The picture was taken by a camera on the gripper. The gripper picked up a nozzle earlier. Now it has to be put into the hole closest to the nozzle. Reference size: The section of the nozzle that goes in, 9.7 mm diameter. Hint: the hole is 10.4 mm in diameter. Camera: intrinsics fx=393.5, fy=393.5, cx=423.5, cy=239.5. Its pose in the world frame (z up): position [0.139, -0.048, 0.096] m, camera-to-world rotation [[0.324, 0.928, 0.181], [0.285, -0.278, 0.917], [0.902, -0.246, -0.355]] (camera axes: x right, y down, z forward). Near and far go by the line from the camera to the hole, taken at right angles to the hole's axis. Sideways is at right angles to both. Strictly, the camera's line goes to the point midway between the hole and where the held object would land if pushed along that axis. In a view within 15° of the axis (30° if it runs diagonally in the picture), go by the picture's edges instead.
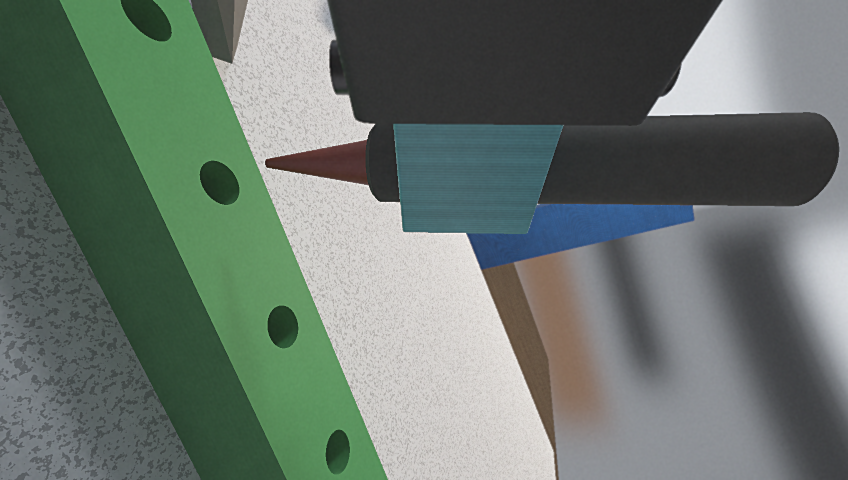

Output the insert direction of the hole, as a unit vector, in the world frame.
[0.00, 0.00, -1.00]
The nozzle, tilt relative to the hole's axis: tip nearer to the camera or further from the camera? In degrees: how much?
5° nearer
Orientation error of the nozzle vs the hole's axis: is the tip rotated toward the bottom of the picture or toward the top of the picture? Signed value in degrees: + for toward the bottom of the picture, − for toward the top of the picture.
-19
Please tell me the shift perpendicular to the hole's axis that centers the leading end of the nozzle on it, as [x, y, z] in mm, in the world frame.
[0.0, 0.1, 0.0]
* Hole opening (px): (220, 182)
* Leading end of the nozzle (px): (267, 163)
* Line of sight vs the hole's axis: 46°
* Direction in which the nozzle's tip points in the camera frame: [-0.99, -0.03, 0.16]
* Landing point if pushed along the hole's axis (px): (220, 182)
